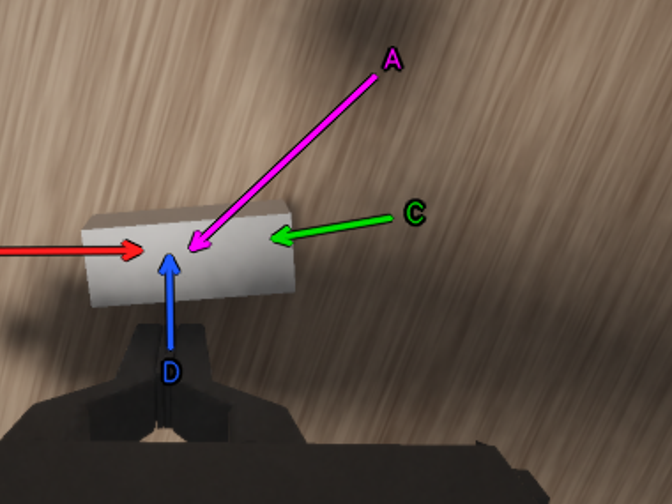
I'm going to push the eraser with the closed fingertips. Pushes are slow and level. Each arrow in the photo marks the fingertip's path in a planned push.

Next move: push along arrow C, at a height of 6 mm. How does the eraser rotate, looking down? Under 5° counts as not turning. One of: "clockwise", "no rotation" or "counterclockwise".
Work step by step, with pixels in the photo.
The push goes from (390, 218) to (274, 238).
In the photo, it goes mostly left.
The center of mass is at (189, 251).
The push's line passes through the center of mass.
Pushing left, through the center of mass, slides it with almost no turn.
Answer: no rotation
